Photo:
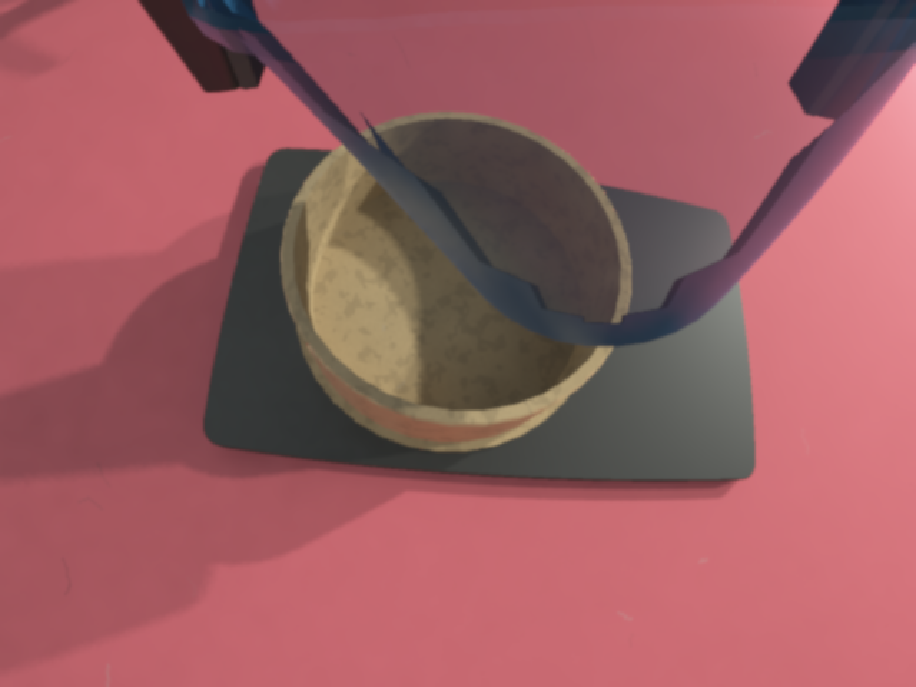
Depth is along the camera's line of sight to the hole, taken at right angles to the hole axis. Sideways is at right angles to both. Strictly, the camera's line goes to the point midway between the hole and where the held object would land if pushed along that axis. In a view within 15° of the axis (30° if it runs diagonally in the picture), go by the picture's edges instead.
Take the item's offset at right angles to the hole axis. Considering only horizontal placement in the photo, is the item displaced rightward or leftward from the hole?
It's displaced rightward.
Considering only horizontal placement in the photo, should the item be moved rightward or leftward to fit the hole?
It should be moved leftward.
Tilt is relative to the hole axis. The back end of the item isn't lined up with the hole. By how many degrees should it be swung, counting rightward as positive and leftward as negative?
+20°
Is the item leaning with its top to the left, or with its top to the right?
Top to the left
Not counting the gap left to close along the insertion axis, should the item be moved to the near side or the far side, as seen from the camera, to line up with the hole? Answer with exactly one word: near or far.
near
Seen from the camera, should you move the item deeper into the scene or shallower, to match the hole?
Shallower
